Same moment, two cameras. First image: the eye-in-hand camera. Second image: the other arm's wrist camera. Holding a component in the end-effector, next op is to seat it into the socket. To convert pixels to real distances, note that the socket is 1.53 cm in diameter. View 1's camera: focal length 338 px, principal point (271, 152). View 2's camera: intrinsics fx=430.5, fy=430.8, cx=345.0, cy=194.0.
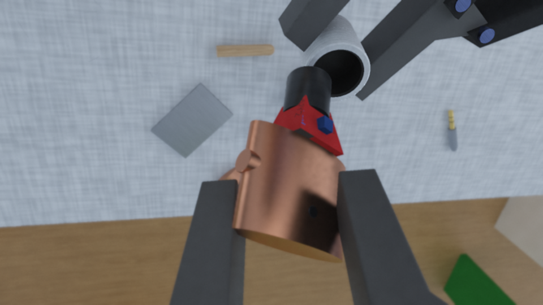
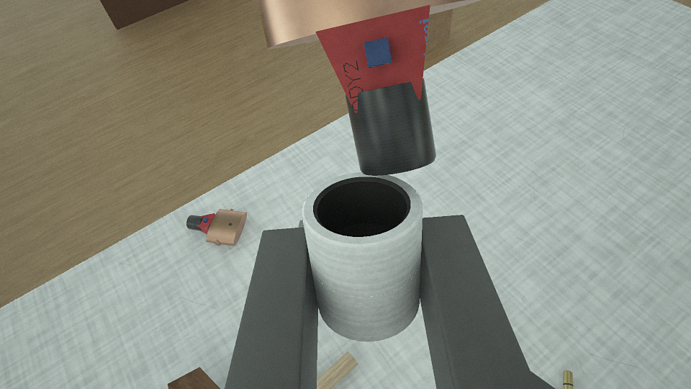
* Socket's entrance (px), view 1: (337, 74)
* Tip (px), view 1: (309, 80)
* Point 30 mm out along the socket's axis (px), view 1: (357, 136)
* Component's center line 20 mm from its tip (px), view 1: (303, 137)
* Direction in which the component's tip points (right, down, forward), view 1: [0.13, -0.89, 0.44]
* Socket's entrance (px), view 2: (361, 204)
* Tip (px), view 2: (398, 165)
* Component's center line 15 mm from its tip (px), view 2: (382, 78)
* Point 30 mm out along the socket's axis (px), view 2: (347, 19)
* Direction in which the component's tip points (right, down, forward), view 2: [0.20, 0.95, 0.24]
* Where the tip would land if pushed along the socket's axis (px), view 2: (398, 181)
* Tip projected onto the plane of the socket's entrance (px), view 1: (308, 74)
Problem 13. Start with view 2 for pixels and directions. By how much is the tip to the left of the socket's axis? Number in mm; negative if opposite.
-6.6
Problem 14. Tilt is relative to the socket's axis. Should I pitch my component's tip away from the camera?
Yes.
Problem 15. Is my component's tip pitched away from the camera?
No.
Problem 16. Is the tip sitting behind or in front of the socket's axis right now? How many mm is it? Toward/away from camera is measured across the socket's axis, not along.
Behind, 6.2 mm
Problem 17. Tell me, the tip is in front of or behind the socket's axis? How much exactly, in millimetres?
Behind, 6.2 mm
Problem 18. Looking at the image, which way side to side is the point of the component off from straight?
Right
